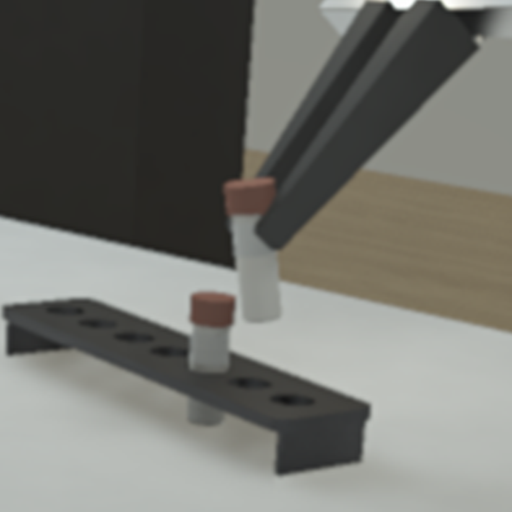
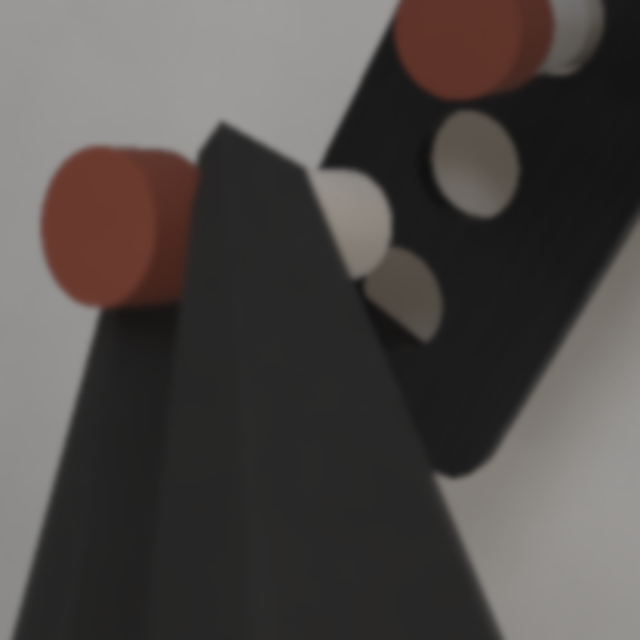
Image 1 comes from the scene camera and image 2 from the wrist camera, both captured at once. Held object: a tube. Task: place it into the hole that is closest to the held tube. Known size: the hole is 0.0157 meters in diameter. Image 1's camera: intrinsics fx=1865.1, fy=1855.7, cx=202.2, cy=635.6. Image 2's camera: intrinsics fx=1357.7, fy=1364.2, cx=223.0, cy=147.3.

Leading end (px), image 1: (262,318)
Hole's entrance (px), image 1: (249,383)
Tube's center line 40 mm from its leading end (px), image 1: (251,201)
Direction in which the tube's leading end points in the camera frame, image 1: [0.11, 0.93, 0.36]
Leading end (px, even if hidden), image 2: (349,224)
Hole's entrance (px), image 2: (466,166)
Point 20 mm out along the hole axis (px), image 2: (395,187)
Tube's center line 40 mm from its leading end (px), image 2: (137,226)
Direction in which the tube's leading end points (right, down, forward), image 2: [0.64, 0.04, 0.77]
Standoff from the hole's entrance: 24.4 mm
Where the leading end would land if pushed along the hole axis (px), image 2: (440,195)
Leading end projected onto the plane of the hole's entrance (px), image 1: (257,387)
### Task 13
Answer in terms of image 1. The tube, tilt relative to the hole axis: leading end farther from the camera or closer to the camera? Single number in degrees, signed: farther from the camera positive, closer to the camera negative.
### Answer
-1
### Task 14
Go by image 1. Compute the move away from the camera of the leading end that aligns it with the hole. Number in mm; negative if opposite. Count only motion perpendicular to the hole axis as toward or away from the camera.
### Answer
5.5
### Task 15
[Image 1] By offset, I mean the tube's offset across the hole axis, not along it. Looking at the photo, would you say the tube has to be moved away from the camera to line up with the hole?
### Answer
Yes
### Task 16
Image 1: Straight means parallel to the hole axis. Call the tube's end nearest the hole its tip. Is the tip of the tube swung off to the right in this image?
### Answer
Yes.
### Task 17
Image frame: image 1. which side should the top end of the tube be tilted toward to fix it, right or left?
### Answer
right
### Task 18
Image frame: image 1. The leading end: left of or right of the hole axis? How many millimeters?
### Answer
Right, 2.7 mm
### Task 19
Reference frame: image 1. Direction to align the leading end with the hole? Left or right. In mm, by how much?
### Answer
Left, 2.7 mm
